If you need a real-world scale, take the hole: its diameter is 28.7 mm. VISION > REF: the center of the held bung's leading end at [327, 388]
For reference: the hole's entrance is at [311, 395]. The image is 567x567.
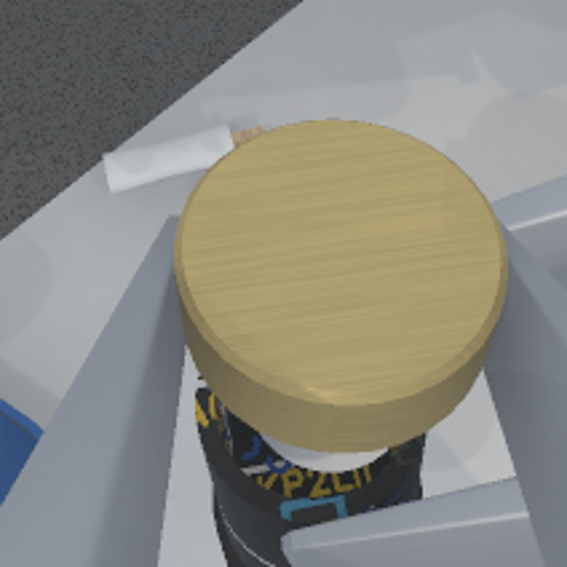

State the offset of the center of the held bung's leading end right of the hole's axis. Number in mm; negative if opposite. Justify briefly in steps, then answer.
Leading end at [327, 388], hole at [311, 395]
Gap along the axis ≈ 0.8 mm
Pushed straight in, it lands at [327, 390]
Its miss has a component of 16.6 px right
Scale that way ≈ 6.81 px/mm
Offset = 16.6 / 6.81 = 2.4 mm
Final answer: 2.4

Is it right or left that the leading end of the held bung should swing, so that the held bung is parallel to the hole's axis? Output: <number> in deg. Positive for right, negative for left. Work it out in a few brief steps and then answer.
Leading end at [327, 388]
30 mm back along its center line: [337, 276]
If it were straight, that would be at [324, 281]
The difference has a component of 13.0 px right
At about 8.11 px/mm, that's 13.0 / 8.11 = 1.6 mm
Its tail end leans asin(1.6 / 30) = 3° that way, so its leading end points left
Final answer: 3

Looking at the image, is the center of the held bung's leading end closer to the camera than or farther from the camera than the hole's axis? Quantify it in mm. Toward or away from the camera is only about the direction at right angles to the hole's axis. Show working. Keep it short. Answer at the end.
Leading end at [327, 388], hole at [311, 395]
Gap along the axis ≈ 0.8 mm
Pushed straight in, it lands at [327, 390]
Its miss has a component of 4.6 px farther from the camera
Scale that way ≈ 6.68 px/mm
Offset = 4.6 / 6.68 = 0.7 mm
Final answer: farther, 0.7 mm

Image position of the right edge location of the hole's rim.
[409, 392]

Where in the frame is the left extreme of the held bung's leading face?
[246, 388]

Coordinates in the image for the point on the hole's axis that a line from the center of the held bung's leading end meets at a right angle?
[311, 393]
